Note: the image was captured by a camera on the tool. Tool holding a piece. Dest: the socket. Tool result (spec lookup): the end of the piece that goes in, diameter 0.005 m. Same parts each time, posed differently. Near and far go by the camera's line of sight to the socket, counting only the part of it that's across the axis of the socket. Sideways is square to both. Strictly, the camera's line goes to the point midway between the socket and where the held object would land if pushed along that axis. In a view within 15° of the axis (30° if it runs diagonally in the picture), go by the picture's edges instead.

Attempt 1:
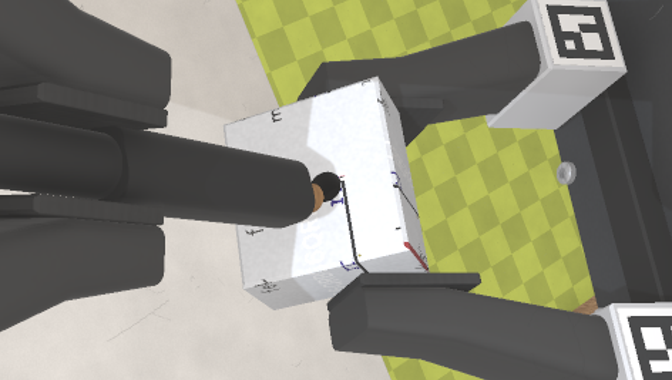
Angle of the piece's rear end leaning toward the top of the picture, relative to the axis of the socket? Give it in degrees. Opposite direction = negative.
-12
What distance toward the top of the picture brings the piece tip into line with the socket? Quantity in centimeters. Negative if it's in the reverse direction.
0.35
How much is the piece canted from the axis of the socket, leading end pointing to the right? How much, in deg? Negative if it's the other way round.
14
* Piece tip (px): (311, 198)
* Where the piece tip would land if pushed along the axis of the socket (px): (319, 207)
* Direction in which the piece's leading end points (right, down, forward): [0.67, 0.01, 0.74]

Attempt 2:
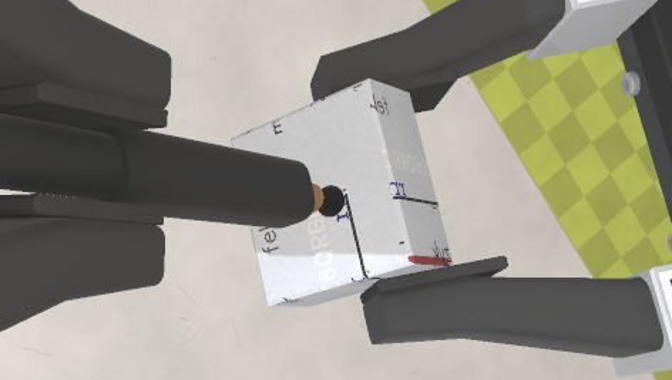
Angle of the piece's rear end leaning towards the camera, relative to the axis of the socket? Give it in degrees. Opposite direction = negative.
0
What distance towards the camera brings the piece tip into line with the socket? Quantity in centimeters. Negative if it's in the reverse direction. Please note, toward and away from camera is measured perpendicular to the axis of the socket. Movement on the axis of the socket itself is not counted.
0.00
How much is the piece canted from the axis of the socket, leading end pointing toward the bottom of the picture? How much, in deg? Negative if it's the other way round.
0
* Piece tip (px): (311, 198)
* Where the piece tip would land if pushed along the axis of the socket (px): (330, 201)
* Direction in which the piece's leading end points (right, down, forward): [0.67, 0.01, 0.74]

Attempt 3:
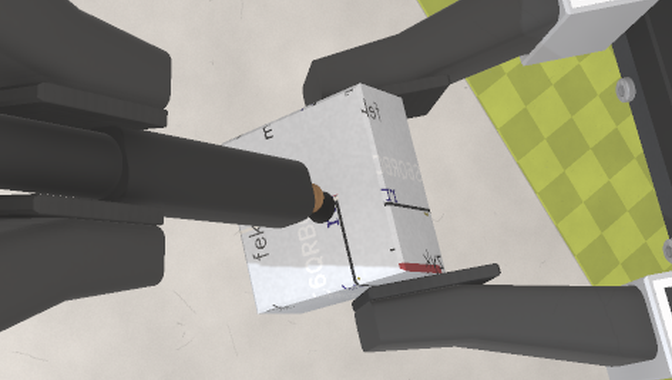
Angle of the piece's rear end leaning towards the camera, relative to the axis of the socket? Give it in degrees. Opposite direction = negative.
0
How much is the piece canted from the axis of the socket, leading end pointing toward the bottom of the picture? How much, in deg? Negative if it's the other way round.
0
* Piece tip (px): (311, 198)
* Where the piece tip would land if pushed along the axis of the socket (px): (321, 200)
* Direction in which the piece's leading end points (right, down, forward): [0.67, 0.01, 0.74]

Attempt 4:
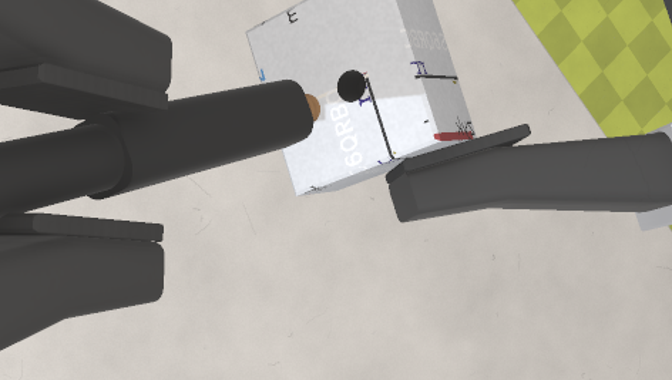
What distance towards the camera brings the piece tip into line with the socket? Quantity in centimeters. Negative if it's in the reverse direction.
0.13
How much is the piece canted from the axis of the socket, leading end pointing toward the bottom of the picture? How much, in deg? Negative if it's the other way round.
-6
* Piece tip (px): (307, 108)
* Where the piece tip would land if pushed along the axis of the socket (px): (343, 108)
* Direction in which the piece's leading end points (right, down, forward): [0.65, -0.25, 0.72]

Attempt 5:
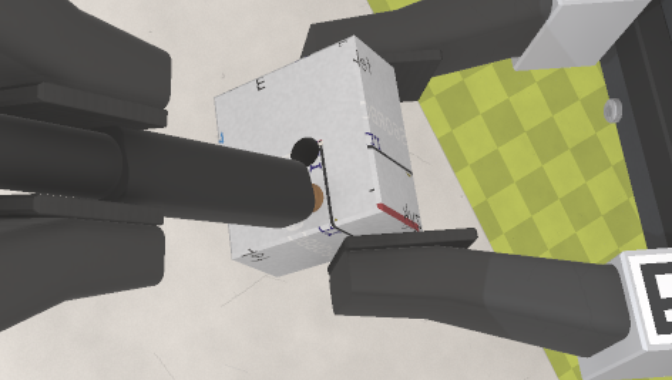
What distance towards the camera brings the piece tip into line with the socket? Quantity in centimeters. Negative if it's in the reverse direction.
-0.65
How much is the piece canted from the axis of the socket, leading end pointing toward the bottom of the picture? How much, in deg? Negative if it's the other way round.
-10
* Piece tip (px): (311, 198)
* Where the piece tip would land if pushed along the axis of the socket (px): (313, 199)
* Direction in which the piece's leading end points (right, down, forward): [0.67, 0.01, 0.74]

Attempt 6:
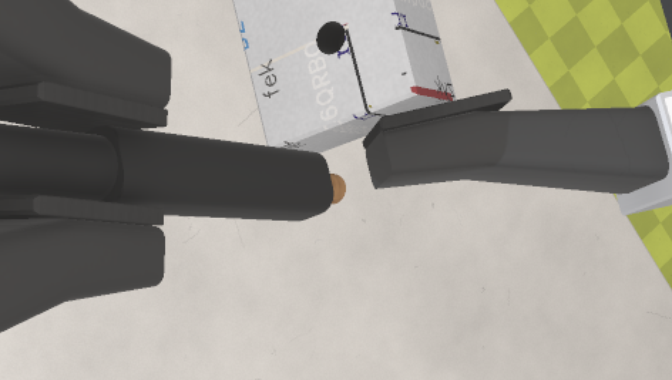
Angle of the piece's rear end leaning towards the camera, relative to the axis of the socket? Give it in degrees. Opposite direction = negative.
-5
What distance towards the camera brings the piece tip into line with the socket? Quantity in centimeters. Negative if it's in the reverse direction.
-0.88
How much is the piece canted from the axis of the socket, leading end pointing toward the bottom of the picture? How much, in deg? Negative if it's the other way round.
1
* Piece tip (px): (333, 189)
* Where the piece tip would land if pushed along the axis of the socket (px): (350, 189)
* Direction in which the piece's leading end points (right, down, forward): [0.73, -0.02, 0.68]

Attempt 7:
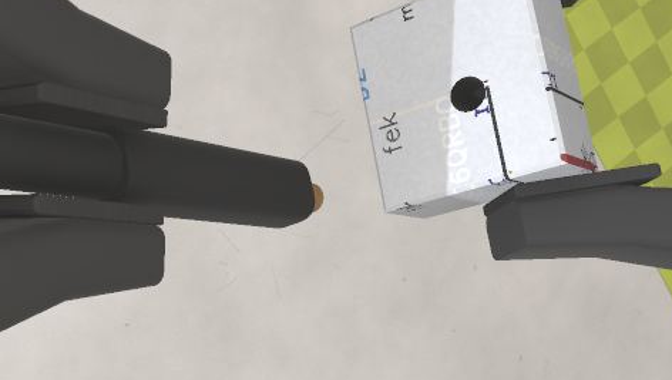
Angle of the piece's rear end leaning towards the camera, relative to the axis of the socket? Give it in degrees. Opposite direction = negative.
0
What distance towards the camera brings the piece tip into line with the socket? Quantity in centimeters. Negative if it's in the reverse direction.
1.84
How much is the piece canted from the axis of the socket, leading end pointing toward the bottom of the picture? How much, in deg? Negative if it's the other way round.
0
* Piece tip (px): (311, 198)
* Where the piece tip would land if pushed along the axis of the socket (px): (326, 200)
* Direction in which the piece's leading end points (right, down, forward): [0.67, 0.01, 0.74]

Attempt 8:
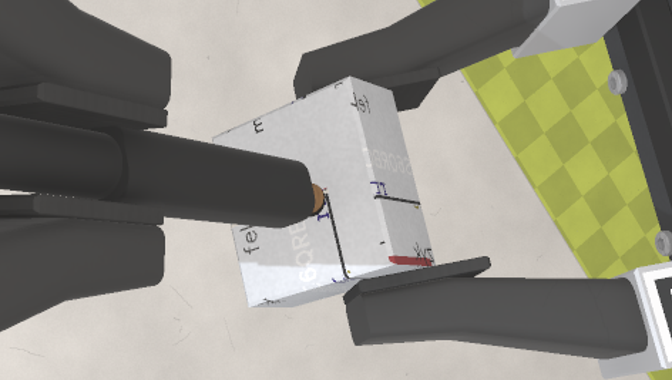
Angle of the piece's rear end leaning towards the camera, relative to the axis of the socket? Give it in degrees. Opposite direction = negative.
0
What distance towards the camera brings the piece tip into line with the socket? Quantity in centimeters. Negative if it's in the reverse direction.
-0.13
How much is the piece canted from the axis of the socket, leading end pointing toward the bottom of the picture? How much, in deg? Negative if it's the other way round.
0
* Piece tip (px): (311, 198)
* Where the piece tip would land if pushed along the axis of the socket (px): (318, 199)
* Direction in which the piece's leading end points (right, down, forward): [0.67, 0.01, 0.74]
